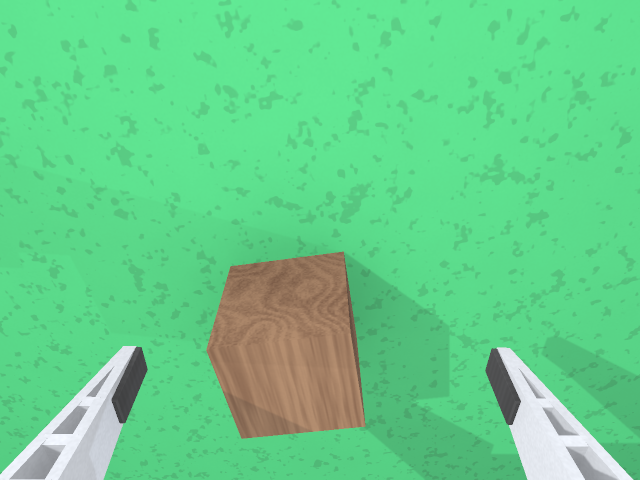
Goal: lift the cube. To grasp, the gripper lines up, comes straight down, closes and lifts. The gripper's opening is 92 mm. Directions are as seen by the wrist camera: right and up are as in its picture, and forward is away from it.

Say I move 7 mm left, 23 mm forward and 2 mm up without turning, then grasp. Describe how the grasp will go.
It's held firmly, and lifts cleanly.
